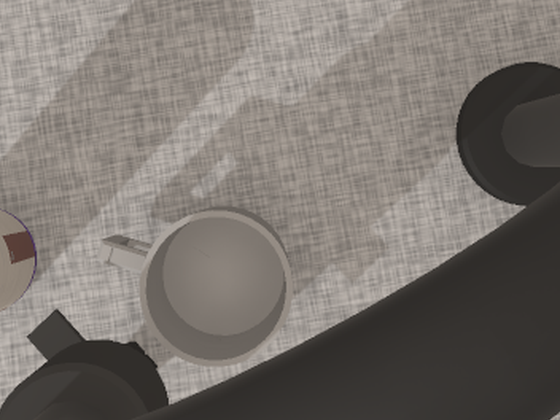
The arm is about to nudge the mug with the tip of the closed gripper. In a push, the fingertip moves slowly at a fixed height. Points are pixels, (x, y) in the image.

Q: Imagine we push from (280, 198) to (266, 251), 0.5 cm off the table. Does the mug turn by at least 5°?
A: Yes.
